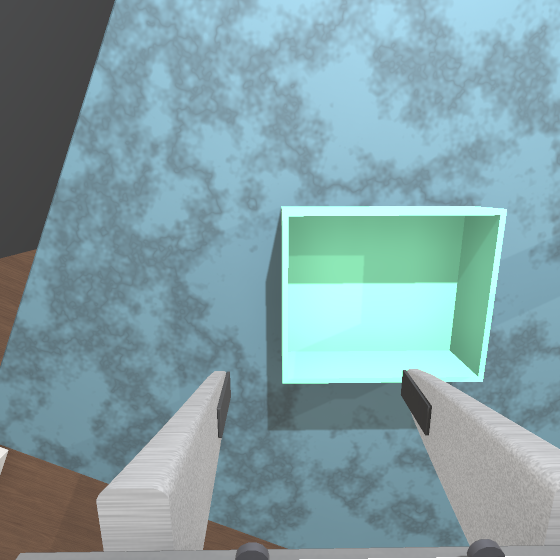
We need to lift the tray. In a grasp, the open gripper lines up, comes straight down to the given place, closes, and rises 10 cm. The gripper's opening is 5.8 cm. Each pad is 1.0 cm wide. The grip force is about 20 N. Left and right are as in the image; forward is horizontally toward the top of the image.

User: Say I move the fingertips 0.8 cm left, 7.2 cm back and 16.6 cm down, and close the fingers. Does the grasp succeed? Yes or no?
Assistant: No

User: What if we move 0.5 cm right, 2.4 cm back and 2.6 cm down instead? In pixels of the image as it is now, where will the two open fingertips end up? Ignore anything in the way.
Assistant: (251, 404) and (388, 402)

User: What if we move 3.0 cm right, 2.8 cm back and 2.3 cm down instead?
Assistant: (310, 415) and (448, 414)
